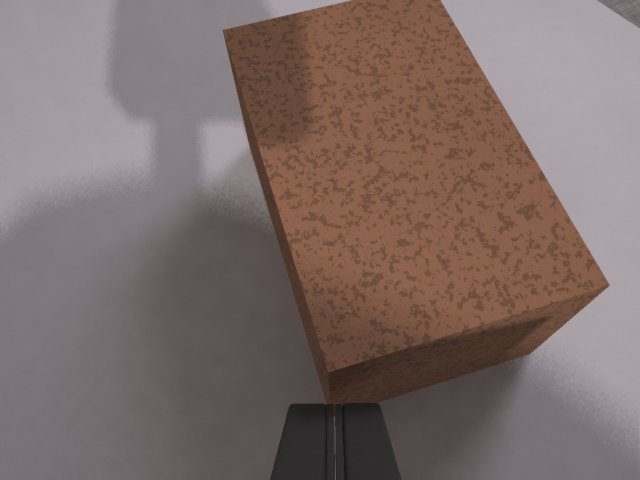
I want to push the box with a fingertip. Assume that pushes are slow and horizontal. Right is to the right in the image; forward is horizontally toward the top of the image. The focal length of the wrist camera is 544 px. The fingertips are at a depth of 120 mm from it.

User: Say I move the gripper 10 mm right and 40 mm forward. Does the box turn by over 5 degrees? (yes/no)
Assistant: no

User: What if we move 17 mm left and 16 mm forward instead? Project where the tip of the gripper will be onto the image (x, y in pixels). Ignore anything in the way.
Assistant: (259, 353)

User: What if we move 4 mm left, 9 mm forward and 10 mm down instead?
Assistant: (319, 389)

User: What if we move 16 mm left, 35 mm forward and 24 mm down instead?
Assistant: (279, 311)

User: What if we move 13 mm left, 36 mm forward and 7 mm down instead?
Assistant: (283, 283)
